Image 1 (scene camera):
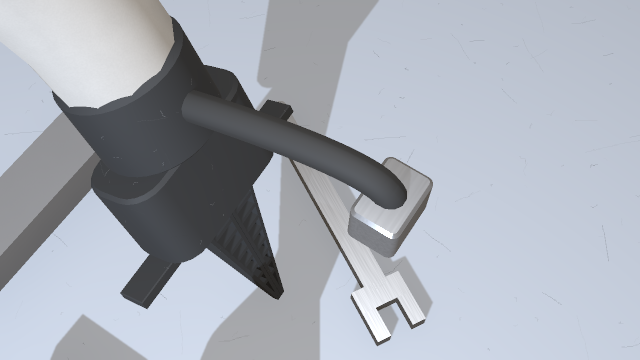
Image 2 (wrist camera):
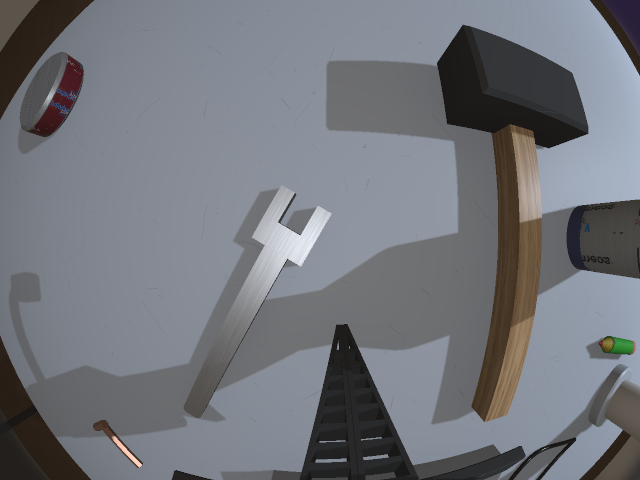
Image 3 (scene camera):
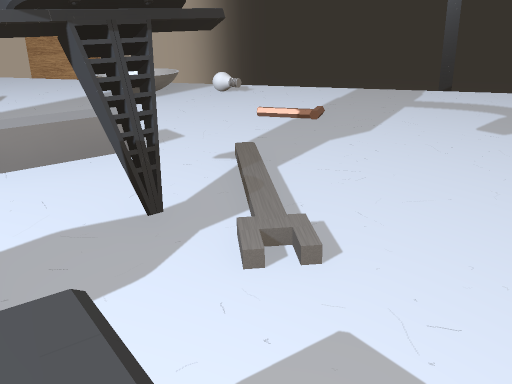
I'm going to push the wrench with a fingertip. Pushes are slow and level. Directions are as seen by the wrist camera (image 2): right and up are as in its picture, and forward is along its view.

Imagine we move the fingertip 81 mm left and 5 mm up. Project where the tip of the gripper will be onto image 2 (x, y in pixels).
(205, 314)

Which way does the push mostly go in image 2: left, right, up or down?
left

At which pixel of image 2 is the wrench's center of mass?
(241, 316)

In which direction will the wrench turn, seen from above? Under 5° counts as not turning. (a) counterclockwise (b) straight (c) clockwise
b
